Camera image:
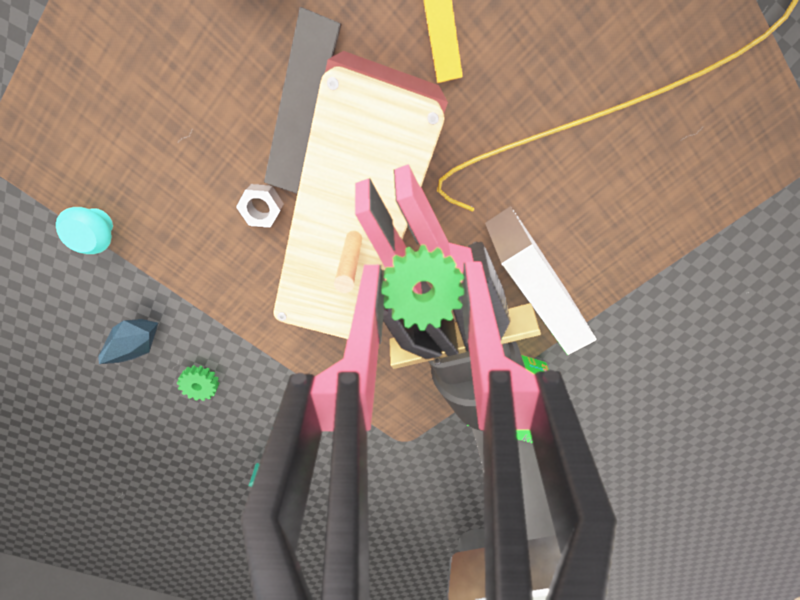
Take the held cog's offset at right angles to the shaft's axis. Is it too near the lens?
Yes
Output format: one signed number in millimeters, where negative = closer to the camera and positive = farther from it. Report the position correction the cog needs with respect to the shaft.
9
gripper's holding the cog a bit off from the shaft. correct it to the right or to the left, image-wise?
to the left
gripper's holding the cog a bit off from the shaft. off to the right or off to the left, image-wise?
to the right
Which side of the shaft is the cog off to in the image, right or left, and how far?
Right, 34 mm
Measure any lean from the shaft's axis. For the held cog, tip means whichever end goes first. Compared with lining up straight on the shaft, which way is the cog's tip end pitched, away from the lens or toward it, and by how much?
Away from the lens, 11°
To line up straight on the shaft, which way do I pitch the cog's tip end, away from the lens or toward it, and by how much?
Toward the lens, 11°
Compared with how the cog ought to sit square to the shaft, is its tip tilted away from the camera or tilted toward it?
Away from the camera
